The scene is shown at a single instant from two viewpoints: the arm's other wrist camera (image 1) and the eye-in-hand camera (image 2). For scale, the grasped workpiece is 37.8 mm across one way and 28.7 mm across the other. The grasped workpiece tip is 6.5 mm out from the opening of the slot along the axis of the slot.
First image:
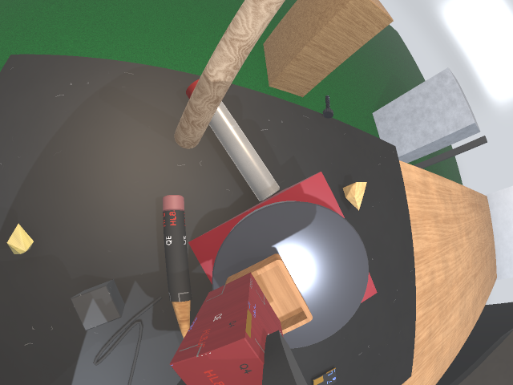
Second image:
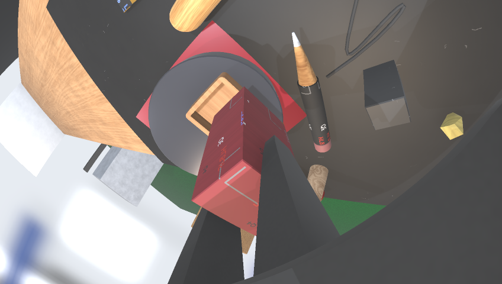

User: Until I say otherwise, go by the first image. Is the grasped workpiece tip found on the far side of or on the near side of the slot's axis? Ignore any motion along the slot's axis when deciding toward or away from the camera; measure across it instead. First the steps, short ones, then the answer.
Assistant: The first image: tip at (245, 307), slot at (269, 305)
The second image: tip at (249, 119), slot at (228, 119)
Let g be the gap along the axis, d the offset away from the first image's camera, and s the offset to the right in the first image
s ≈ -15.1 mm
In the first image it looks 0.1 mm out along the axis: 0.44 g + 0.89 d + 0.1 s = 0.1
In the second image it looks -2.8 mm out along the axis: 0.43 g - 0.78 d + 0.45 s = -2.8
Solving: g = 6.6 mm, d = -1.5 mm
Answer: near side
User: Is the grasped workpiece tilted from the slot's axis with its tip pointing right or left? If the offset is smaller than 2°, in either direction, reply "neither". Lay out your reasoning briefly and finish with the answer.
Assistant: Tip at (245, 307)
50 mm back along its center line: (239, 354)
If it were straight, that would be at (239, 357)
The difference has a component of 0.1 px left
At about 2.39 px/mm, that's 0.1 / 2.39 = 0.0 mm
Its tail end leans asin(0.0 / 50) = 0° that way
Answer: neither
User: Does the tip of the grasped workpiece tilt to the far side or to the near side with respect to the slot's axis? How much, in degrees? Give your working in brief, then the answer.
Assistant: If it were straight, the grasped workpiece would be seen about 27° from end-on
It's seen about 25° from end-on
Its tail end leans 27 - 25 = 2° to the near side, so its tip points to the far side
Answer: far side, 2°
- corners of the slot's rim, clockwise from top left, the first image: (229, 289), (278, 265), (307, 318), (261, 339)
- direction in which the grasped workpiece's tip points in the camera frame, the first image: [0.00, 0.05, 1.00]
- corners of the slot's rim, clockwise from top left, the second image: (222, 82), (266, 123), (234, 151), (190, 116)
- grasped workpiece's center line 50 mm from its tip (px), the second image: (251, 167)
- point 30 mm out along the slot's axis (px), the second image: (224, 141)
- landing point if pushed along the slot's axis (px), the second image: (249, 115)
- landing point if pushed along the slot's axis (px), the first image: (245, 303)
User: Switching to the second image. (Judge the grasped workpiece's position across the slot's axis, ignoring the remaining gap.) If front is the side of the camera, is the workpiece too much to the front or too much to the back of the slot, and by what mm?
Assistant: Too much to the front, 4.7 mm.
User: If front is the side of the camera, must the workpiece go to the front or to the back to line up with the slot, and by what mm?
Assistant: To the back, 4.7 mm.
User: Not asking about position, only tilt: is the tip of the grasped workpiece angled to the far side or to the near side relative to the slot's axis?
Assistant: near side
